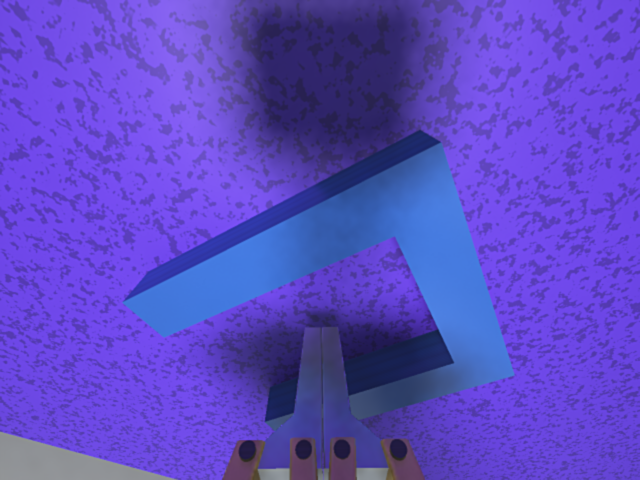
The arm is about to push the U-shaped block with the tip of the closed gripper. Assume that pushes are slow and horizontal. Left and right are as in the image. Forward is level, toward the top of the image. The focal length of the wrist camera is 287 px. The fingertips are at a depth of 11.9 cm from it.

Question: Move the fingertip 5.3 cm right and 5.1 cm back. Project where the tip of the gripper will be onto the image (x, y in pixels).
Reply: (426, 404)

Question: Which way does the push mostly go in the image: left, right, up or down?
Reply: right

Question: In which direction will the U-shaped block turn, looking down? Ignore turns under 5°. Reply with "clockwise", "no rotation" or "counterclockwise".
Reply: counterclockwise

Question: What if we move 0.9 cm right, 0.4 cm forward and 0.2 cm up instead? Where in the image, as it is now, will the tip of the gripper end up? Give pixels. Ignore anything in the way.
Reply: (343, 331)

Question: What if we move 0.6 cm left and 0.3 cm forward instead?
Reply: (308, 330)

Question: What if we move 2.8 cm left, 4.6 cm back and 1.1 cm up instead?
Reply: (261, 423)

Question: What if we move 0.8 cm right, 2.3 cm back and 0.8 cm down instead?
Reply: (337, 355)
